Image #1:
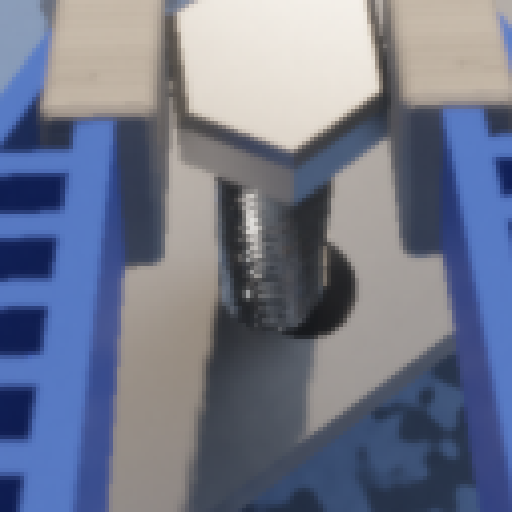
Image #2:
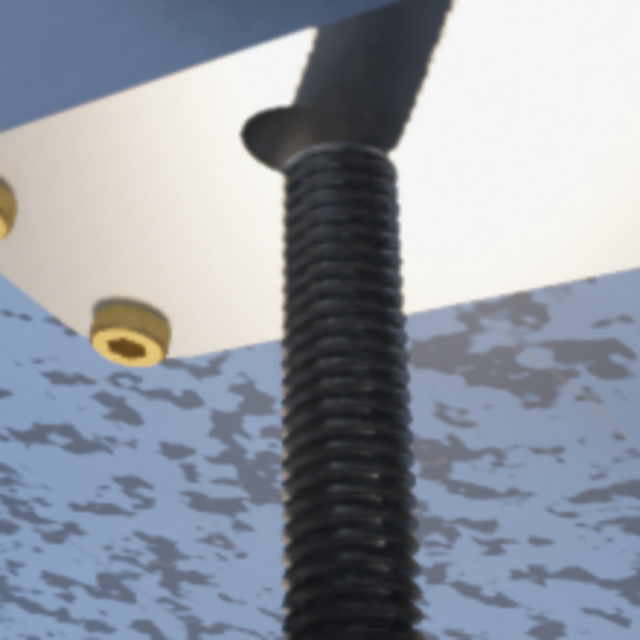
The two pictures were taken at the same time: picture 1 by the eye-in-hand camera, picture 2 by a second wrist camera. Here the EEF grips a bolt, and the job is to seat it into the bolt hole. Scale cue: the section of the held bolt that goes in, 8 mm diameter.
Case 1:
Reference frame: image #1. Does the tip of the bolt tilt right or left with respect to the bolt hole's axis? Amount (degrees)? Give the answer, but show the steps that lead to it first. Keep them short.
Tip at (270, 283)
30 mm back along its center line: (275, 116)
If it were straight, that would be at (356, 147)
The difference has a component of 78.7 px left
At about 15.98 px/mm, that's 78.7 / 15.98 = 4.9 mm
Its tail end leans asin(4.9 / 30) = 9° that way, so its tip points right
=> right, 9°

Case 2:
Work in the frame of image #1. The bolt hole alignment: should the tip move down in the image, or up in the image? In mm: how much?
up, 0.6 mm

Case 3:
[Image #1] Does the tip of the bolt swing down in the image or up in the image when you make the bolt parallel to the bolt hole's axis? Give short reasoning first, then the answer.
Tip at (270, 283)
30 mm back along its center line: (275, 116)
If it were straight, that would be at (356, 147)
The difference has a component of 28.4 px up in the image
At about 15.25 px/mm, that's 28.4 / 15.25 = 1.9 mm
Its tail end leans asin(1.9 / 30) = 4° that way, so its tip points down in the image
=> up
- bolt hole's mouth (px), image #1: (304, 286)
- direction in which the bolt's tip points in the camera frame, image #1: [-0.01, 0.44, 0.90]
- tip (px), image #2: (339, 171)
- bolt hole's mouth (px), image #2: (299, 143)
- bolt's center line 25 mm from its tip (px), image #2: (350, 549)
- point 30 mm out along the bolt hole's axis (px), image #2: (216, 573)
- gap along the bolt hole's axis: 2.2 mm
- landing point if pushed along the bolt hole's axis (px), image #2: (344, 145)
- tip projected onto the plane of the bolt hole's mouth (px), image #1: (265, 291)

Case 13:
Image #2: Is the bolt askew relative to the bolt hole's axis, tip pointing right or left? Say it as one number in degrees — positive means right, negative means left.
-10

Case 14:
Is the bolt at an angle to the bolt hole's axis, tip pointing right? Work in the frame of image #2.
no

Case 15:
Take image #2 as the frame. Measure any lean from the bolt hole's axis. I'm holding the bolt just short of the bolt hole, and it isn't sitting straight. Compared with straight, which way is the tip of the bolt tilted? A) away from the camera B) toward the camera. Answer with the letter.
B

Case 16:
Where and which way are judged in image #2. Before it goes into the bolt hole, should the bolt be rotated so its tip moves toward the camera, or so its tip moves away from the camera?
It should be rotated so its tip moves away from the camera.
